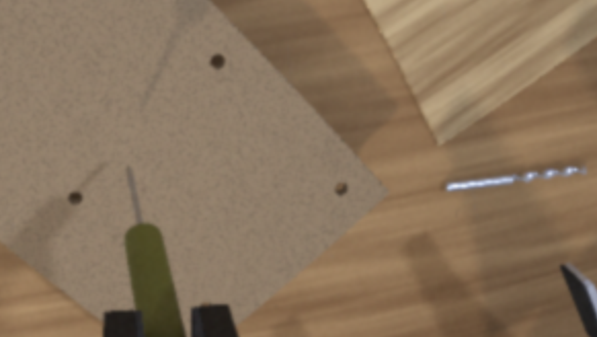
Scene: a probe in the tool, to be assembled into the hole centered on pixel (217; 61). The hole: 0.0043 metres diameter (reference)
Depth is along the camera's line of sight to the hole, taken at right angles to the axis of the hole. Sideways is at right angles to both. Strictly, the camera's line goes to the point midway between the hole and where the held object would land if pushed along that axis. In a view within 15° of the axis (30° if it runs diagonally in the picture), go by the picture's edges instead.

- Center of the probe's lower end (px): (128, 165)
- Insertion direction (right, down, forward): [-0.04, -0.40, 0.92]
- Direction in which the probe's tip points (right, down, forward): [-0.07, -0.49, 0.87]
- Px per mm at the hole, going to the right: 3.5
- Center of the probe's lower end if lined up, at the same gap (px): (226, 75)
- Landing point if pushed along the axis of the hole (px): (124, 147)
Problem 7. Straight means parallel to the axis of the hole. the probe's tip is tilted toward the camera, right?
yes
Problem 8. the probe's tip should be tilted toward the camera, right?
no
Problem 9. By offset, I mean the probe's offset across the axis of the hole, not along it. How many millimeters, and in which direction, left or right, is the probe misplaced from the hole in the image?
34 mm, left
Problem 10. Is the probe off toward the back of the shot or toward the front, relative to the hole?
Toward the back
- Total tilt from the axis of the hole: 6.3 deg
